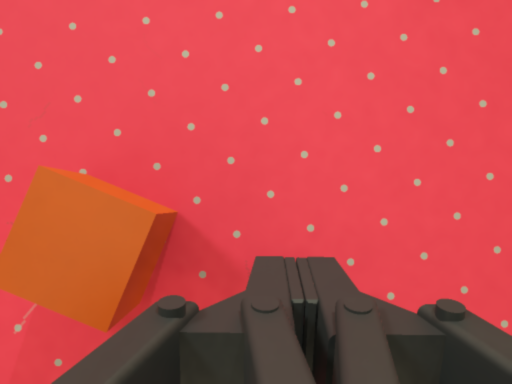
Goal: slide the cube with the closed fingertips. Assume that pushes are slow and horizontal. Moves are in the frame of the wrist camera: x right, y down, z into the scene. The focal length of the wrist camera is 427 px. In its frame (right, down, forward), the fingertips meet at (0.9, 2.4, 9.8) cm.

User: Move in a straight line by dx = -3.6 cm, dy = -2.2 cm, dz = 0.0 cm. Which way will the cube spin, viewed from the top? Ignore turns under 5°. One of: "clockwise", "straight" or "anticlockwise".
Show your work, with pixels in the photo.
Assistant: The push goes from (293, 297) to (137, 199).
In the photo, it goes mostly left.
The center of mass is at (95, 242).
The push's line passes above the center of mass.
Pushing left, above the center of mass, turns it counterclockwise.
Answer: anticlockwise
